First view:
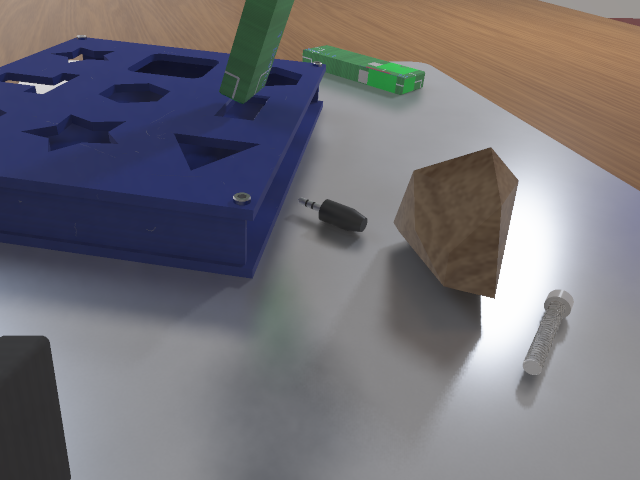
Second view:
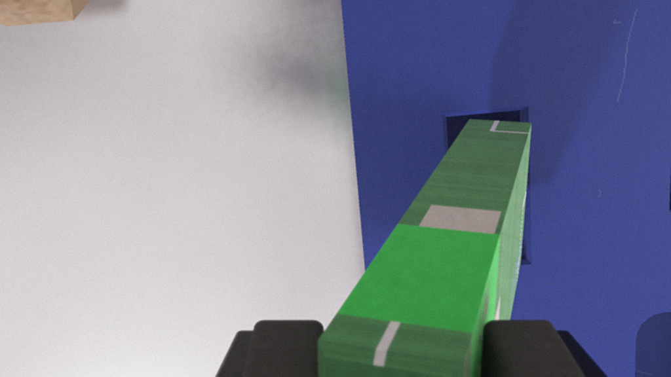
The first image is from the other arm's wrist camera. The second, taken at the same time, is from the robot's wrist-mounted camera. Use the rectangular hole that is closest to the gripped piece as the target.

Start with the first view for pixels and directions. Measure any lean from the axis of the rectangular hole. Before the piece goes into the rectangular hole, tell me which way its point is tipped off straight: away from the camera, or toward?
Away

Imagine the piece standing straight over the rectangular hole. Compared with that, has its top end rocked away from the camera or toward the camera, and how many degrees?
Toward the camera, 5 degrees.

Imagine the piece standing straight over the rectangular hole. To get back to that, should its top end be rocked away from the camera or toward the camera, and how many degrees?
Away from the camera, 5 degrees.

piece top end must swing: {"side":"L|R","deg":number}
{"side":"L","deg":17}

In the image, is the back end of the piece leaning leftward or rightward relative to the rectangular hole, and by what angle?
Rightward, 17°

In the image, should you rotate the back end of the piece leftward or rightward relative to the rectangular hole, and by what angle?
Leftward, 17°

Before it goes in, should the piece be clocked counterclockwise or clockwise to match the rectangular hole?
counterclockwise

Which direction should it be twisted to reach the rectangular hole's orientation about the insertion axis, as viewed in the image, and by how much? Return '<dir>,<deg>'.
counterclockwise,5

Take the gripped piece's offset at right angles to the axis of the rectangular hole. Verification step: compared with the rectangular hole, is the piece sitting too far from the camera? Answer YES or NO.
NO

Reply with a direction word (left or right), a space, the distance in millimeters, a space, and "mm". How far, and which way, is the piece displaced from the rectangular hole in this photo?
left 0.7 mm

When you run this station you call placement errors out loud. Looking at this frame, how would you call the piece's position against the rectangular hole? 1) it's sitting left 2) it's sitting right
1
